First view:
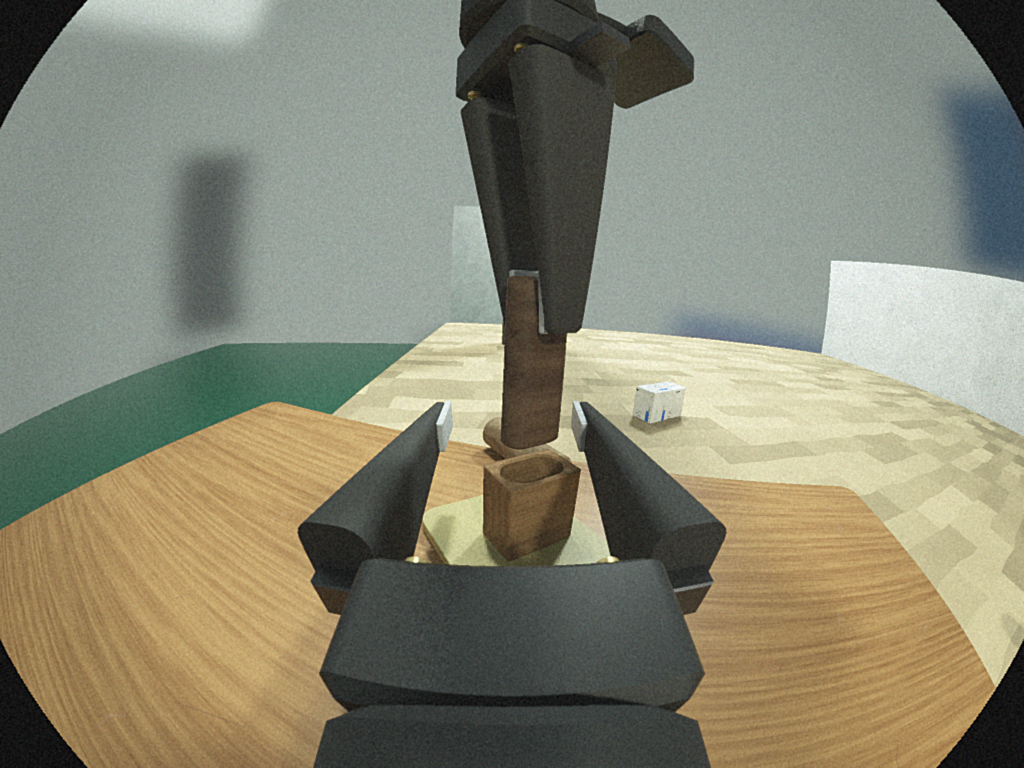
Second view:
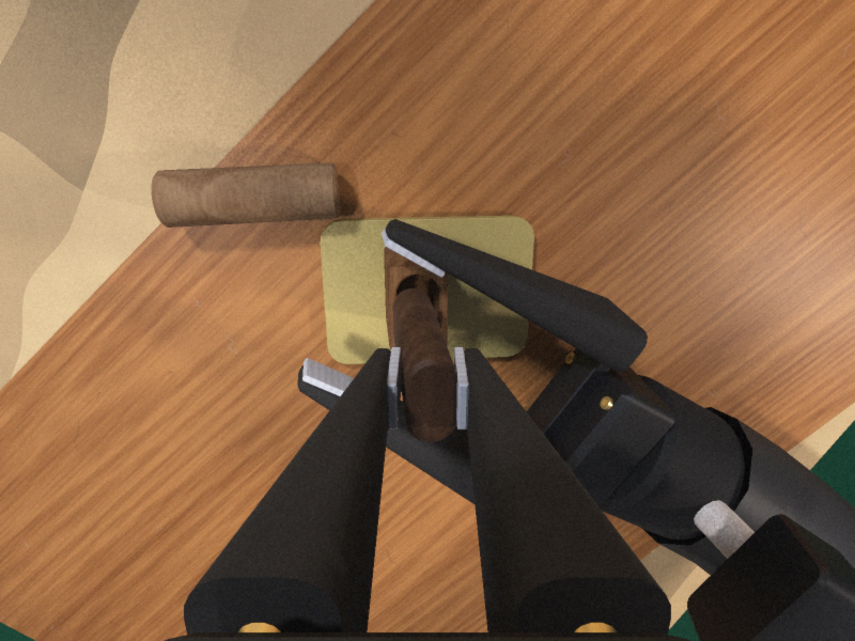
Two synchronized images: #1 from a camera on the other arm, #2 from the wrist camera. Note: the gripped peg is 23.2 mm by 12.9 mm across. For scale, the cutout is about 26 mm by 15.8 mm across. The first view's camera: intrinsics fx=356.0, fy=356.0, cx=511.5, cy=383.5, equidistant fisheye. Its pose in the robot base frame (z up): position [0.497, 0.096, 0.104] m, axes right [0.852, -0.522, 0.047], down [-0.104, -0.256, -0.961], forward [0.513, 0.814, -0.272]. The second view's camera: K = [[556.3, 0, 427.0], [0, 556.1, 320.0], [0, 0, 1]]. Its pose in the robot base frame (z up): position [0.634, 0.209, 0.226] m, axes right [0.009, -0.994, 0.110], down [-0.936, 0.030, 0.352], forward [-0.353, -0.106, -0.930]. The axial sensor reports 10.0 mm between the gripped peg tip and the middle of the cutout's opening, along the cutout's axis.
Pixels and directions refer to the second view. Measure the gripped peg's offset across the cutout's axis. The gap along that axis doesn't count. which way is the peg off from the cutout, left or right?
left

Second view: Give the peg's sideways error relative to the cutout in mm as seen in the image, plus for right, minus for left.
-3.1 mm

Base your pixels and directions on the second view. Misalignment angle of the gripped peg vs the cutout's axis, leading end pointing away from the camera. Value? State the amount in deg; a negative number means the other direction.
0

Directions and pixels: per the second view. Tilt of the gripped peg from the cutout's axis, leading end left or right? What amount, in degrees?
0 degrees

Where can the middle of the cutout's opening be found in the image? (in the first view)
(532, 467)

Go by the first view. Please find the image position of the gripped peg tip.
(529, 440)

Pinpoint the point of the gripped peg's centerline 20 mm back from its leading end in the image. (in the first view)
(533, 388)

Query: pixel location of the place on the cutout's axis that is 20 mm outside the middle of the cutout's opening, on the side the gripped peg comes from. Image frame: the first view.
(536, 418)

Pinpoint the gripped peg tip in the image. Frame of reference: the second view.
(412, 319)

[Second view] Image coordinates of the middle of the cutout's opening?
(418, 309)

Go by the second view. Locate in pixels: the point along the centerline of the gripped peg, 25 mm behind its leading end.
(419, 348)

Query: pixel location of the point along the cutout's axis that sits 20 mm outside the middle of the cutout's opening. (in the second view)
(424, 330)

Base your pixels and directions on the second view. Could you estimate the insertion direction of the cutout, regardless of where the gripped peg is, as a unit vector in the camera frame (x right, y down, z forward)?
[-0.11, -0.35, 0.93]

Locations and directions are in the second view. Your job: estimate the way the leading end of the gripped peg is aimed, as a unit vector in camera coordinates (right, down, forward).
[-0.11, -0.35, 0.93]

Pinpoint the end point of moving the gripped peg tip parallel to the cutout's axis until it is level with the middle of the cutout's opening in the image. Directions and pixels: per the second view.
(409, 310)

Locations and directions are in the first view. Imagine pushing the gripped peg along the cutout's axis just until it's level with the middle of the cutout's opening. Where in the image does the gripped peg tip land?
(528, 463)

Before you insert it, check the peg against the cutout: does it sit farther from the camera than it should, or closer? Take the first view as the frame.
Farther
